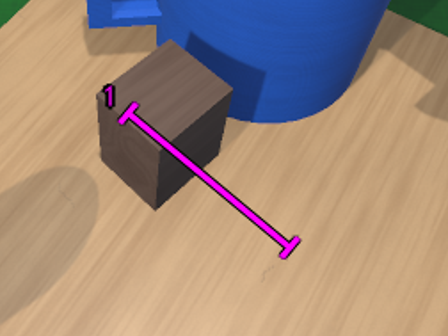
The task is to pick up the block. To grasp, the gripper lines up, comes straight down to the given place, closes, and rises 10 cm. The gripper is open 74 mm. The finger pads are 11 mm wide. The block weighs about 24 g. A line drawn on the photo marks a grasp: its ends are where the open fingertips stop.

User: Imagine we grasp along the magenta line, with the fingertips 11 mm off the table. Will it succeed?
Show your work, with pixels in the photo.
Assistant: Open fingertips: (128, 113) and (289, 247)
Way in: clear.
The fingers overlap it by 31 mm from their tips.
Width at the pads: 27 mm
Once gripped, the pads press on it head-on.
Weight: about 24 g
Center of mass: (162, 127), 1 mm horizontally from the middle of where it's gripped
The pads can hold that.
Answer: Yes
